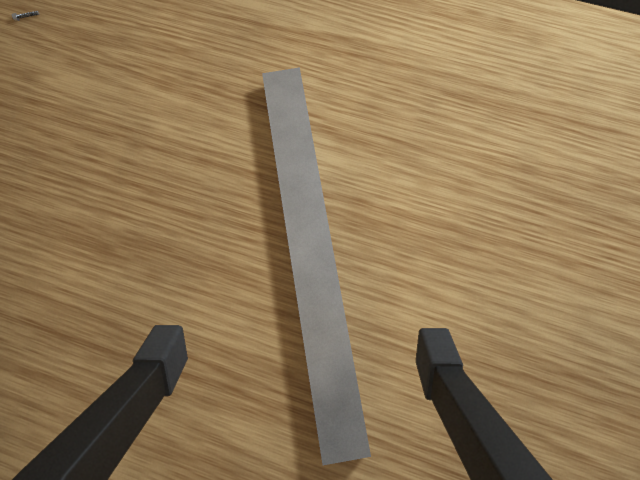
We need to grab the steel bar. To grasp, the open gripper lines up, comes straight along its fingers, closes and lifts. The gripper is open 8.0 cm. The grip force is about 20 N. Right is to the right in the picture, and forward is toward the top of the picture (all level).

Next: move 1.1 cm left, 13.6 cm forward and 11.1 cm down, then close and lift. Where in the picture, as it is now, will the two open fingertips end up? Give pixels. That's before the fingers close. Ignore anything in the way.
(240, 144) and (356, 144)

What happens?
It swings in the fingers, since they grip too far from its center of mass.

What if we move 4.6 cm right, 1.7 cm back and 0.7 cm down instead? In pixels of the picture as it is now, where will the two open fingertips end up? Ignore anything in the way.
(318, 393) and (548, 397)

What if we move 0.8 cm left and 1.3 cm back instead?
(158, 383) and (394, 387)

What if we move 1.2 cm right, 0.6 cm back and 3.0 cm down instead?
(237, 361) and (432, 364)

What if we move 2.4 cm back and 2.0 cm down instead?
(197, 410) and (410, 414)
